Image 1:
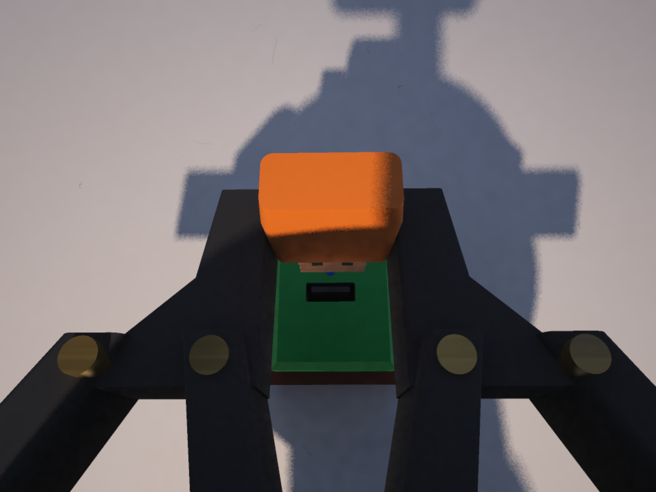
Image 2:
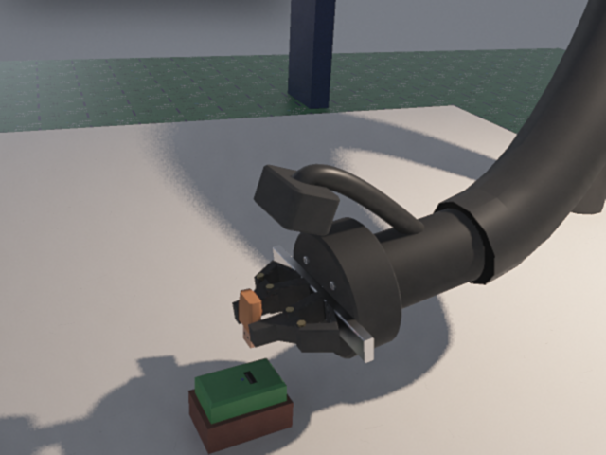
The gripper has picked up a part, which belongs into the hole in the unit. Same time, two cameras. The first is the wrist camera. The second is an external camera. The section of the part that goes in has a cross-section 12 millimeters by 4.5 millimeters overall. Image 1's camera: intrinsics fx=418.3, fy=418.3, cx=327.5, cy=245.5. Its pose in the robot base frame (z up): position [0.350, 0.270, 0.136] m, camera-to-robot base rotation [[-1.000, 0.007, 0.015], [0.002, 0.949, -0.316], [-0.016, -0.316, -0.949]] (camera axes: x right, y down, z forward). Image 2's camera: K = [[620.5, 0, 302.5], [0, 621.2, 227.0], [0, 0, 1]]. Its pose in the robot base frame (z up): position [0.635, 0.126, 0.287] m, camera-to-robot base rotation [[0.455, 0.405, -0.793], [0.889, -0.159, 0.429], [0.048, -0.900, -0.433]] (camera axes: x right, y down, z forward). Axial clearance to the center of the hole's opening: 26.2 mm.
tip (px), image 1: [332, 260]
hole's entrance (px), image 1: [330, 292]
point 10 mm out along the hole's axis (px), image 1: [330, 282]
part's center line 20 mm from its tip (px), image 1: [331, 221]
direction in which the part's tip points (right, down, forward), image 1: [0.02, 0.32, 0.95]
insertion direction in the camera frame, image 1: [0.02, 0.32, 0.95]
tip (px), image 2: [249, 342]
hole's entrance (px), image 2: [250, 377]
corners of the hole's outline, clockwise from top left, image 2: [242, 372], [249, 370], [257, 382], [250, 384]
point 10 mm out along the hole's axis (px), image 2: [250, 364]
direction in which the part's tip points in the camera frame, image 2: [-0.05, 0.90, 0.43]
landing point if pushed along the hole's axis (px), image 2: [249, 376]
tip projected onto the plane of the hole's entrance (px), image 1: [333, 290]

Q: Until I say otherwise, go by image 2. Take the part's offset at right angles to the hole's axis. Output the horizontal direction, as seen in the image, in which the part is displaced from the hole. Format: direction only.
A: left

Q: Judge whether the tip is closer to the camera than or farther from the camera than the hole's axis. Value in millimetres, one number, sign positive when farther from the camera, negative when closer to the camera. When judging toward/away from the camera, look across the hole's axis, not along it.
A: 0
